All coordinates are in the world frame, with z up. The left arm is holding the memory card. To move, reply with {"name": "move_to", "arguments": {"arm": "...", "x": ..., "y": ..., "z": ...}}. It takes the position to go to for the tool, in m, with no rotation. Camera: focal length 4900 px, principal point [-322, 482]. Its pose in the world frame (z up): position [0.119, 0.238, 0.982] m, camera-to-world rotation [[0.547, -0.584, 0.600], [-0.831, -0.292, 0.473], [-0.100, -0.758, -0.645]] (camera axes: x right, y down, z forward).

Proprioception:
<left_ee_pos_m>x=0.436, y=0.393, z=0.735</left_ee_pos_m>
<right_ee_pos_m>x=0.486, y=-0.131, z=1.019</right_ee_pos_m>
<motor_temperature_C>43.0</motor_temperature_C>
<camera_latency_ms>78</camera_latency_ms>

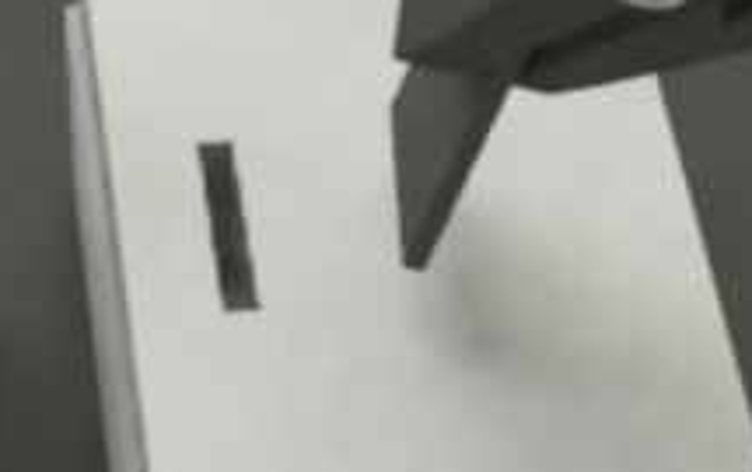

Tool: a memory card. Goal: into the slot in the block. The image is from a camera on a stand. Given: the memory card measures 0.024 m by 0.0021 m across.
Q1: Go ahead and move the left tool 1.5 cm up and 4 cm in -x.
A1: {"name": "move_to", "arguments": {"arm": "left", "x": 0.396, "y": 0.393, "z": 0.750}}
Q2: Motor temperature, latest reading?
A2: 43.0 C
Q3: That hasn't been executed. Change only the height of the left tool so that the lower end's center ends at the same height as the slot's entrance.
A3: {"name": "move_to", "arguments": {"arm": "left", "x": 0.436, "y": 0.393, "z": 0.730}}
